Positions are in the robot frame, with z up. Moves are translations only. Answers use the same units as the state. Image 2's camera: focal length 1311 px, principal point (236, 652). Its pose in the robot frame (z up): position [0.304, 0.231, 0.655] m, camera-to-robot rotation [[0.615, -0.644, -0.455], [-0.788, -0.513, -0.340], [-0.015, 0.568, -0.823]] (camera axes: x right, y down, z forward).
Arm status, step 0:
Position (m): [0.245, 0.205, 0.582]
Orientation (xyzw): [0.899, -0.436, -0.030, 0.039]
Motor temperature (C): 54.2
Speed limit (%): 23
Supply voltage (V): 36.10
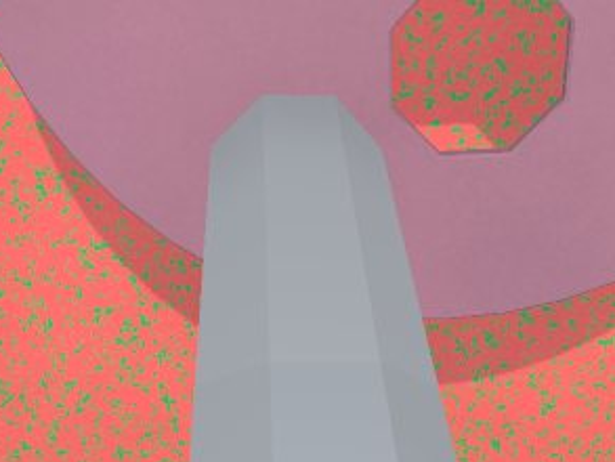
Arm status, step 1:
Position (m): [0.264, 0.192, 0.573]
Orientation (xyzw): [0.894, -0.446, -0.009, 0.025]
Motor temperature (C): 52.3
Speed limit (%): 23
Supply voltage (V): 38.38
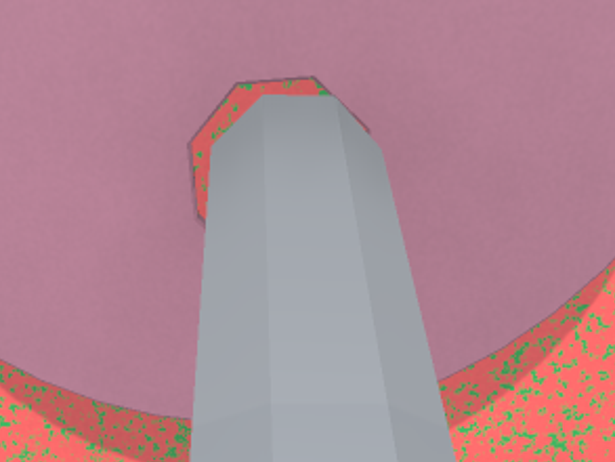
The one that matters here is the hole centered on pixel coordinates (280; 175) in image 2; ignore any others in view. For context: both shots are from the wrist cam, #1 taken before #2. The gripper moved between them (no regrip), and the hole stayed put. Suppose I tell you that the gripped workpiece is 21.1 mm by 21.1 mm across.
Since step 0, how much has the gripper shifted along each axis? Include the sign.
[0.019, -0.013, -0.009]
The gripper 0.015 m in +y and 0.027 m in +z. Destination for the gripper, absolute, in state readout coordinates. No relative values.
[0.264, 0.207, 0.600]
